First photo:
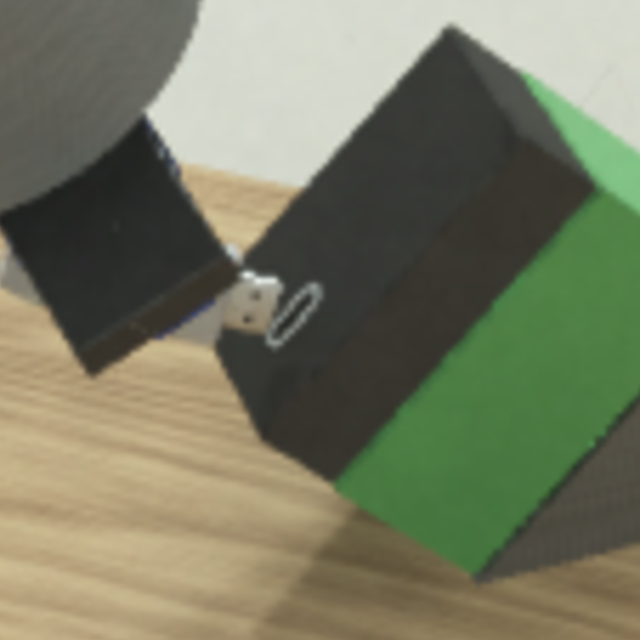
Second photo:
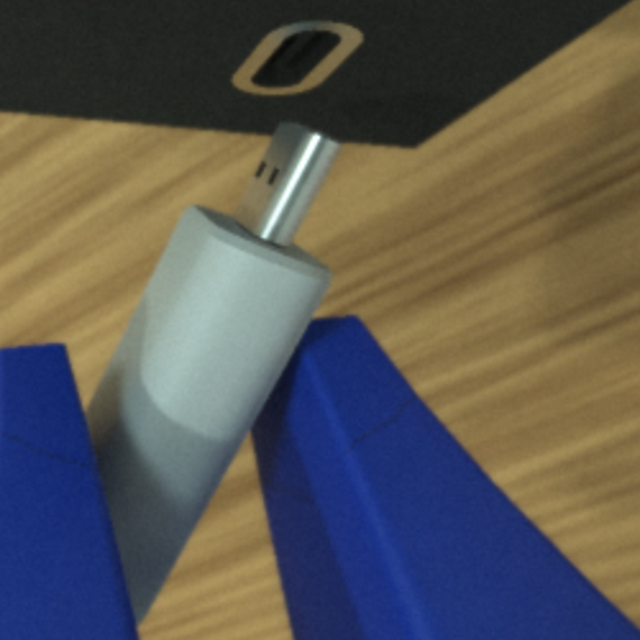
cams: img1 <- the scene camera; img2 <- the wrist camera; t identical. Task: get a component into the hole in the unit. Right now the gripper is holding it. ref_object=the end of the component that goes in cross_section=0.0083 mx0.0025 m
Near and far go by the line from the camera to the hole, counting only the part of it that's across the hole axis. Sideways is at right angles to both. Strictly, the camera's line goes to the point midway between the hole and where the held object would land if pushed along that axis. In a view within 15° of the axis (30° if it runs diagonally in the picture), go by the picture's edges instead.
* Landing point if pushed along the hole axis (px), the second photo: [318, 64]

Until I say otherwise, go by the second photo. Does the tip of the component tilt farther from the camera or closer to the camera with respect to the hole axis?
Closer

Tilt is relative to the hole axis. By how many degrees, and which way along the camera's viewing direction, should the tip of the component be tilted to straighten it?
19° away from the camera
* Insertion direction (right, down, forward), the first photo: [0.63, 0.49, 0.60]
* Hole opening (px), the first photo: [293, 315]

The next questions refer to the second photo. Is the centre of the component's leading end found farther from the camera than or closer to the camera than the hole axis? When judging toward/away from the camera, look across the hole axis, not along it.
Farther

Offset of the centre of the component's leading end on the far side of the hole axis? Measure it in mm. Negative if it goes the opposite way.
0.8
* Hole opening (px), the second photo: [293, 60]

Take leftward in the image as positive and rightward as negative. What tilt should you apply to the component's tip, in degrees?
22°

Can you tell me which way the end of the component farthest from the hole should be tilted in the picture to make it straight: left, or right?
Right
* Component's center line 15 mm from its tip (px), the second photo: [199, 346]
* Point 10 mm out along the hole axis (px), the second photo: [279, 217]
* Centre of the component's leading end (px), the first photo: [274, 309]
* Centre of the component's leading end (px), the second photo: [312, 129]

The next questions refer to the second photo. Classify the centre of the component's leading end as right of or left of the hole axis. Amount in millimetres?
1.4 mm right

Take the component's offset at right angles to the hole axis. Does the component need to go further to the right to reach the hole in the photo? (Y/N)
N
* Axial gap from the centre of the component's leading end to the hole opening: 4.2 mm
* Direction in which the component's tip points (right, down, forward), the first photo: [0.93, 0.25, 0.28]
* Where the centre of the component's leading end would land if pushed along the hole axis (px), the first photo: [295, 322]
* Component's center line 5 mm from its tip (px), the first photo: [240, 301]

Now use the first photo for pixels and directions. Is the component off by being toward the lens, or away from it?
Toward the lens, 1.4 mm.

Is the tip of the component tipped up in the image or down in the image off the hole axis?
Up
